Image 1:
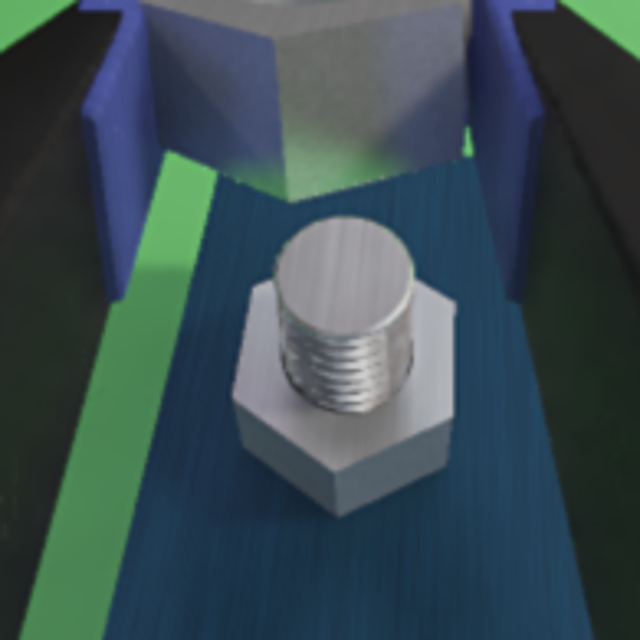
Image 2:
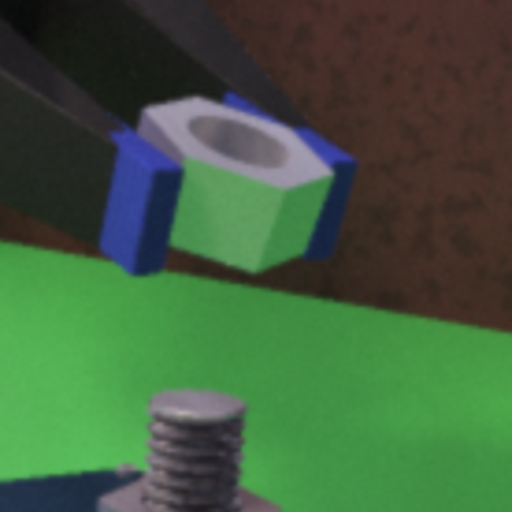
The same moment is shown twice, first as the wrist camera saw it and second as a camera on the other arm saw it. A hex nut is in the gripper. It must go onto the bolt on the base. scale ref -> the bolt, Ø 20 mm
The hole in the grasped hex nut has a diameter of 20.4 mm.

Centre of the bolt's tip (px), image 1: (343, 272)
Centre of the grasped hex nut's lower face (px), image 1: (323, 113)
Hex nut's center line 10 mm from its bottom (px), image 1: (317, 31)
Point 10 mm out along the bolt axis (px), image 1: (341, 229)
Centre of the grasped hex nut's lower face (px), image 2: (211, 223)
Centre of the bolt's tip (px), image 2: (198, 401)
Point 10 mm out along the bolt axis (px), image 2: (201, 350)
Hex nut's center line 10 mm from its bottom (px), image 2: (228, 175)
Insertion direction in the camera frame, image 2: [-0.07, 0.95, 0.30]
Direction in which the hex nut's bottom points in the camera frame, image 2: [-0.32, 0.79, 0.52]
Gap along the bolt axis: 3.40 cm
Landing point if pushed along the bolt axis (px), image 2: (200, 398)
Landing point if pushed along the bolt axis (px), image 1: (333, 279)
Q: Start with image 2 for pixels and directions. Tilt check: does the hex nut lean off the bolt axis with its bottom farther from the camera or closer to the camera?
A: Farther
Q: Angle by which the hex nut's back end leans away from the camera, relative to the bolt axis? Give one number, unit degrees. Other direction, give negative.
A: -15.7
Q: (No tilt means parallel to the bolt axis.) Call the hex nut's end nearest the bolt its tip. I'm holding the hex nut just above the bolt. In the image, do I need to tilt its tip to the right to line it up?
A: Yes
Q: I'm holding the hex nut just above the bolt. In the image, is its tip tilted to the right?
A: No
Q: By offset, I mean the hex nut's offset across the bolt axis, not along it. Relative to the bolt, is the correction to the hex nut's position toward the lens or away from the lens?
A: Toward the lens
